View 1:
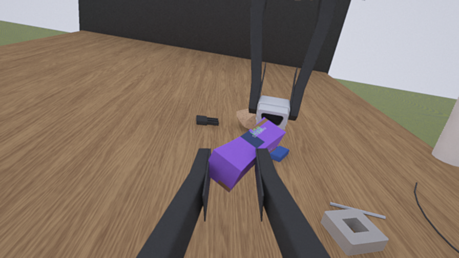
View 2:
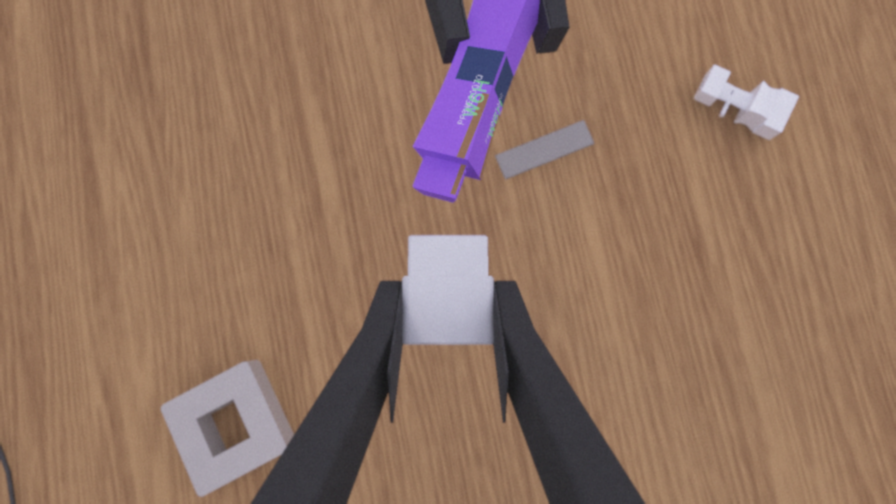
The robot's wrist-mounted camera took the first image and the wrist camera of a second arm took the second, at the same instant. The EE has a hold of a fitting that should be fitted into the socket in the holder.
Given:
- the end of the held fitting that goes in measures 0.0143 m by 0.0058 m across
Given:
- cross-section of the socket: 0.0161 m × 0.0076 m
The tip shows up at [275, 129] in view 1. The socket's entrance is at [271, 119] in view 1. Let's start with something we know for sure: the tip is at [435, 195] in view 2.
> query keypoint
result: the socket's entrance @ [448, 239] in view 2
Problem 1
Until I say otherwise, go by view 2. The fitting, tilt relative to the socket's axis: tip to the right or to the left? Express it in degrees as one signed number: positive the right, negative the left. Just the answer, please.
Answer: -20
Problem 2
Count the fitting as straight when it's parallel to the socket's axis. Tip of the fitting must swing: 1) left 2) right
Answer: 2
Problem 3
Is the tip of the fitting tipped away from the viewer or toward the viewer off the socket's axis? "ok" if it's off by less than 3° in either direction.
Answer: ok
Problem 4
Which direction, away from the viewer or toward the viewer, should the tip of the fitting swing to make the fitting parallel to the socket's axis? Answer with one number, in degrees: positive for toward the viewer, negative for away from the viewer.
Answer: 1
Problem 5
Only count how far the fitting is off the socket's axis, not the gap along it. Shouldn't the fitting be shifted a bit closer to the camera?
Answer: Yes
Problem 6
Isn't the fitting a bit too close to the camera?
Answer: No
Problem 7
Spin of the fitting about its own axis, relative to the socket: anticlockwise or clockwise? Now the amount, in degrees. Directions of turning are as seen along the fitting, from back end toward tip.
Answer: 18° clockwise
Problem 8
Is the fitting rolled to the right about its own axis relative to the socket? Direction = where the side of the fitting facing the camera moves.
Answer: no
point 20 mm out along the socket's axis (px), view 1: [270, 130]
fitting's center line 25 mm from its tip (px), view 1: [260, 140]
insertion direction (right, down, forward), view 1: [0.19, -0.40, 0.90]
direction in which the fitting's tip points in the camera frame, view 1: [0.51, -0.30, 0.81]
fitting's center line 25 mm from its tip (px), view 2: [464, 120]
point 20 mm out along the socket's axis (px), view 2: [448, 174]
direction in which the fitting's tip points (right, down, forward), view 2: [-0.34, 0.93, -0.14]
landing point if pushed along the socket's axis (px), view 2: [435, 240]
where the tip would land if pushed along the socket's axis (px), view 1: [276, 121]
